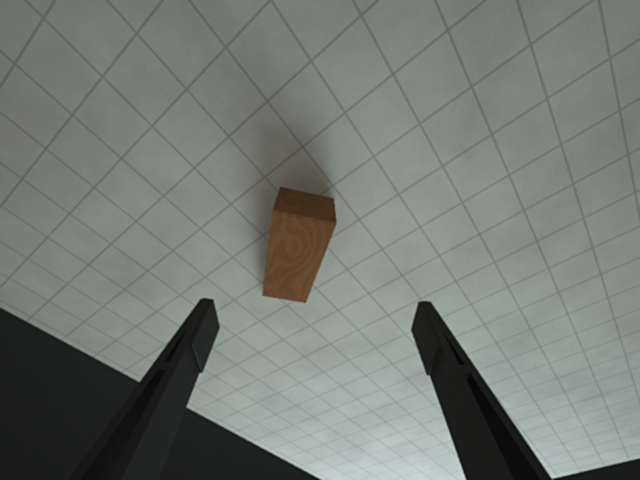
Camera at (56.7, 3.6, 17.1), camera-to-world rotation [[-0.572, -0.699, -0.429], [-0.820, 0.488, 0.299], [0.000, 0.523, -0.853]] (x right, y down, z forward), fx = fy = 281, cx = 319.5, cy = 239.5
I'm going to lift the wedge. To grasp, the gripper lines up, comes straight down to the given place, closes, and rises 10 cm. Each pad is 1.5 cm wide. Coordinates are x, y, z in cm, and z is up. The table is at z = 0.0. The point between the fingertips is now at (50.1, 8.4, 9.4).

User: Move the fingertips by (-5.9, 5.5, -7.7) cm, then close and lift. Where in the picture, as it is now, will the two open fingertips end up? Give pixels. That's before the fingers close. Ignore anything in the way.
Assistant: (254, 312) and (353, 313)

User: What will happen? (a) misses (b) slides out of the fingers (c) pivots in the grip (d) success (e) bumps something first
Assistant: a

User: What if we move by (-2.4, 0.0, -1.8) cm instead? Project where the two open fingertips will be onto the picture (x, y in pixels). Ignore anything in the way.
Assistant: (265, 313) and (424, 315)

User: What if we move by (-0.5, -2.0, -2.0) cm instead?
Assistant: (272, 267) and (448, 270)

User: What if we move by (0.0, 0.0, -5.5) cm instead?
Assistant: (248, 238) and (385, 240)

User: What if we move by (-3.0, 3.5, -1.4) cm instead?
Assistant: (219, 354) and (368, 356)

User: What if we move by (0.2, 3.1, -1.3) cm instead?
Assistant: (174, 317) and (341, 319)

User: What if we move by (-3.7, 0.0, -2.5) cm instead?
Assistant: (284, 318) and (430, 320)

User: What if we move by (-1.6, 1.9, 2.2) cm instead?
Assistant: (194, 405) and (403, 407)

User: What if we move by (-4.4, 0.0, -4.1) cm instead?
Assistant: (295, 305) and (427, 307)
